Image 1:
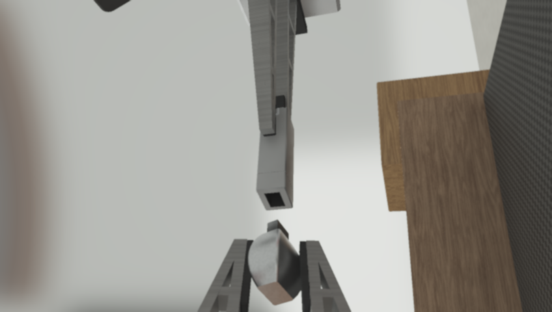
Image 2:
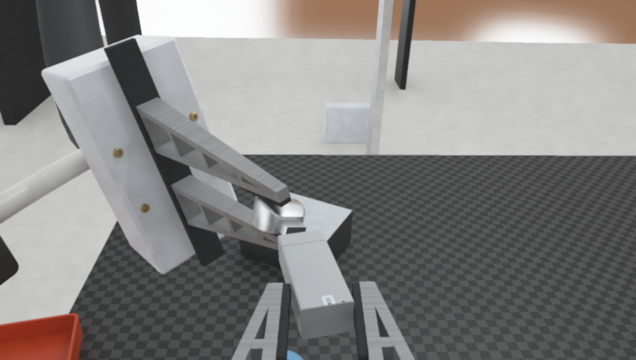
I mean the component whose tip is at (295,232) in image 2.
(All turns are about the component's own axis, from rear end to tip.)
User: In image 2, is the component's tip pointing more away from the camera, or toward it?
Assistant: toward
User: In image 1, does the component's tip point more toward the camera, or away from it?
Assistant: away
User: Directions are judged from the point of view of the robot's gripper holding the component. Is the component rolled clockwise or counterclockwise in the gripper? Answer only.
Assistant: counterclockwise
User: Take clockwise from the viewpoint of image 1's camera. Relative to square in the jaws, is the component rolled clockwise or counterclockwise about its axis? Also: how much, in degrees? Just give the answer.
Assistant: counterclockwise, 30 degrees
